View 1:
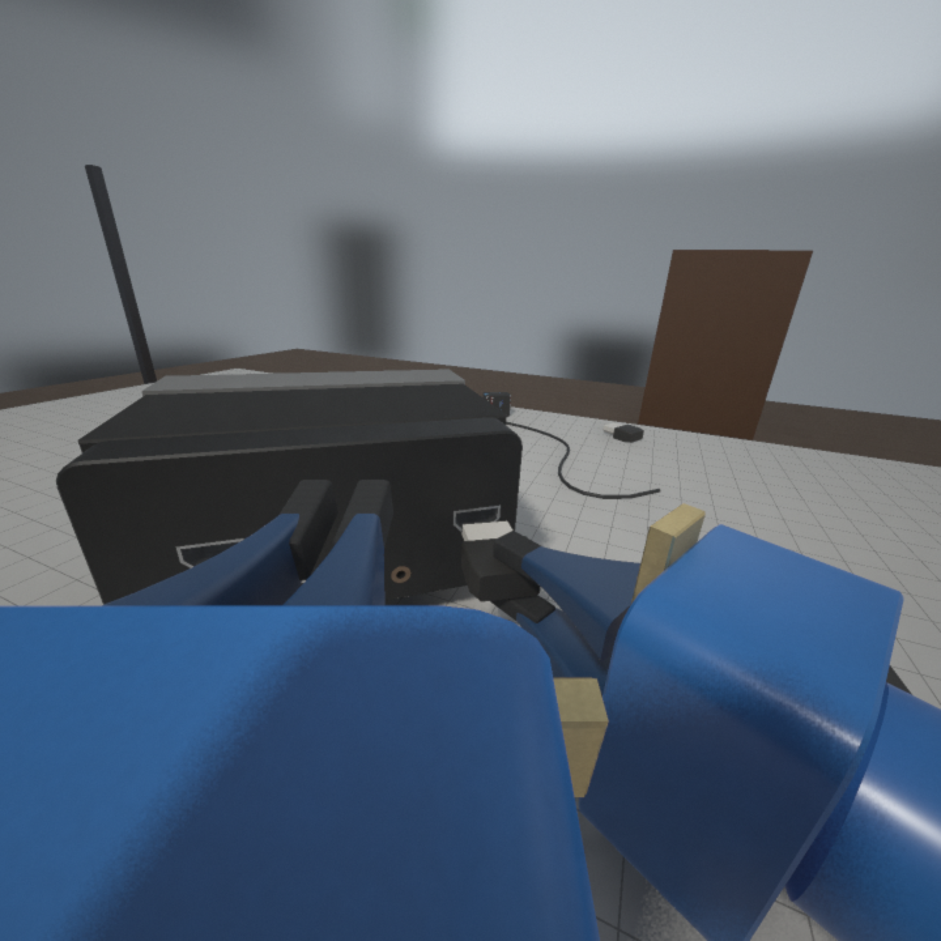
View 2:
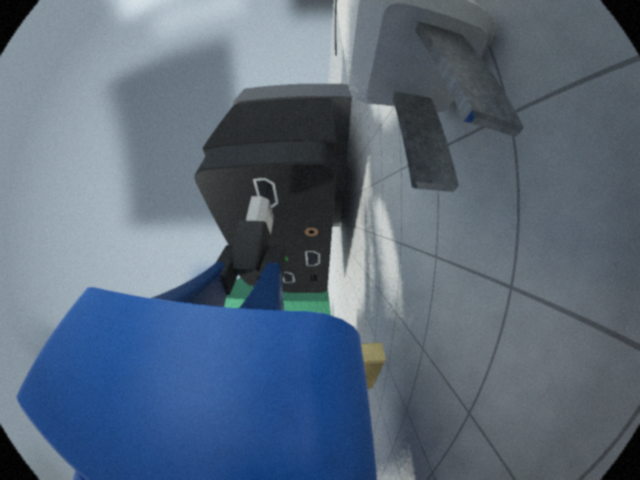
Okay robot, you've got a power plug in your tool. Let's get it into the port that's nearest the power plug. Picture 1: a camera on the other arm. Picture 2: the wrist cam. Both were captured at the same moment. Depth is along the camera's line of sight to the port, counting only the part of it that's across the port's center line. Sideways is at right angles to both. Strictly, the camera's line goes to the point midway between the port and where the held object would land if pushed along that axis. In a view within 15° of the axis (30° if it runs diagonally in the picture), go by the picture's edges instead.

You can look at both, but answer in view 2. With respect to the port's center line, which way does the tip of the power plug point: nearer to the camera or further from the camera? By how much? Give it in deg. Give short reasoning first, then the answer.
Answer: If it were straight, the power plug would be seen about 49° from end-on
It's seen about 55° from end-on
Its tail end leans 55 - 49 = 6° further from the camera, so its tip points nearer to the camera
So: Nearer, 6°
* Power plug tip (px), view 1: (484,531)
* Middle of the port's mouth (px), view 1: (476,518)
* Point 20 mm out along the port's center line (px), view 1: (493,543)
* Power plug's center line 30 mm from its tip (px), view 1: (504,574)
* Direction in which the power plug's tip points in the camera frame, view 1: [-0.21, -0.37, 0.90]
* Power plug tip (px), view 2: (263,208)
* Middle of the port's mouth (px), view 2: (266,193)
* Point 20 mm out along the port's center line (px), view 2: (260,223)
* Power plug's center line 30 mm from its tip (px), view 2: (254,263)
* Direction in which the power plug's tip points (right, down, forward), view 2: [0.03, -0.88, 0.48]
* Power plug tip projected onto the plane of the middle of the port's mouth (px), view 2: (266,193)
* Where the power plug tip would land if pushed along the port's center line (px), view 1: (476,519)
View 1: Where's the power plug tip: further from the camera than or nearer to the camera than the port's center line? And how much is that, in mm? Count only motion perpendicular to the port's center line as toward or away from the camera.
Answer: 0.0 mm
